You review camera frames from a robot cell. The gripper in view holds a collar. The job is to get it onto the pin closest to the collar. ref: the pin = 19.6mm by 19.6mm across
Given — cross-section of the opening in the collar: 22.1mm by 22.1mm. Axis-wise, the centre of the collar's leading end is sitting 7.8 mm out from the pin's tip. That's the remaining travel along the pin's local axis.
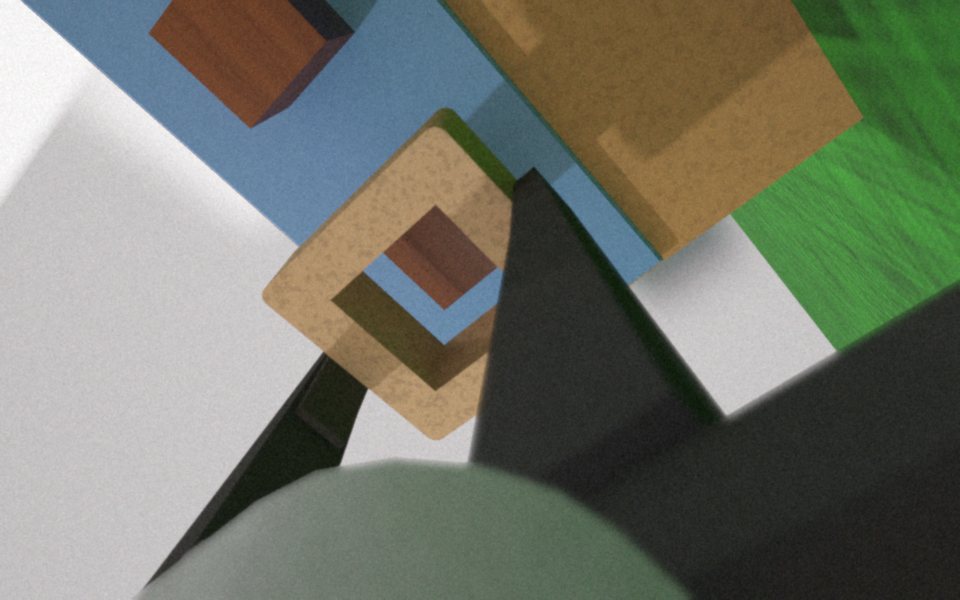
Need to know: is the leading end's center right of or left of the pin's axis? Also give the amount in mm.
right, 1 mm

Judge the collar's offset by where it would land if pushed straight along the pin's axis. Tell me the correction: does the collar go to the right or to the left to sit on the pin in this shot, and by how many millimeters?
To the left, 1 millimeter

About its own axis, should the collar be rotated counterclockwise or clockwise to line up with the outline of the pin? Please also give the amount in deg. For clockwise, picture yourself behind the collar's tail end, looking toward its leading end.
0 degrees

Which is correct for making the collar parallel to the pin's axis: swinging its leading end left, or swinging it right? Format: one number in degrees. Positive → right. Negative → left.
0

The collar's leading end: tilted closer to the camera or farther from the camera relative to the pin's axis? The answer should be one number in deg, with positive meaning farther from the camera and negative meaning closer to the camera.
0

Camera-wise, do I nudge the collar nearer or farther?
nearer

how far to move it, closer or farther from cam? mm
closer, 1 mm

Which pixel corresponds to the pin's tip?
(445, 243)

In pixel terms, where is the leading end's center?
(444, 266)

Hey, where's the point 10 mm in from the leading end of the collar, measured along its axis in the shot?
(438, 294)

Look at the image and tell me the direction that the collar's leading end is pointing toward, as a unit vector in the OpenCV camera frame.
[0.05, -0.47, 0.88]

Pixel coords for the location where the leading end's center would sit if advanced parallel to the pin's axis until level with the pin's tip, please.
(449, 247)

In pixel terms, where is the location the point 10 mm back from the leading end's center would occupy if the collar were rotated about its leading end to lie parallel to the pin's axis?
(438, 294)
